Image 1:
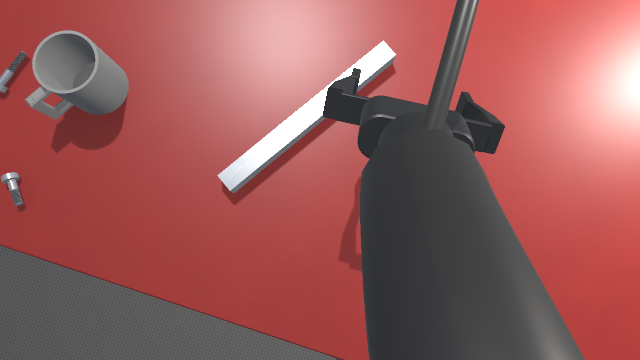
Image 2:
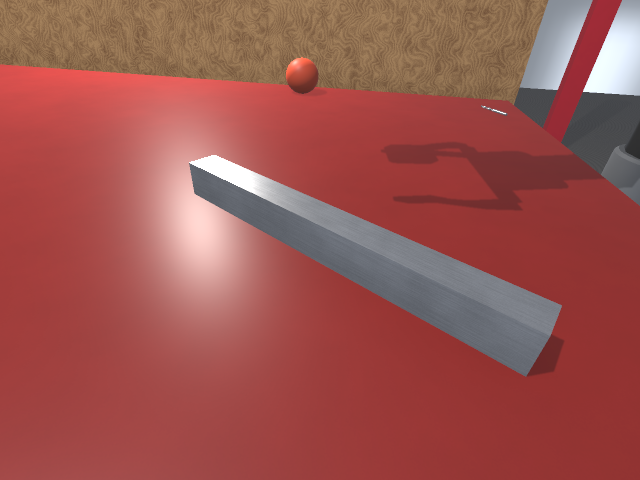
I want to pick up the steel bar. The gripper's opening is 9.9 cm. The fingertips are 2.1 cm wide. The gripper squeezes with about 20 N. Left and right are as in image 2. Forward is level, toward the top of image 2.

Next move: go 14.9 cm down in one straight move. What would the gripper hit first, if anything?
The table
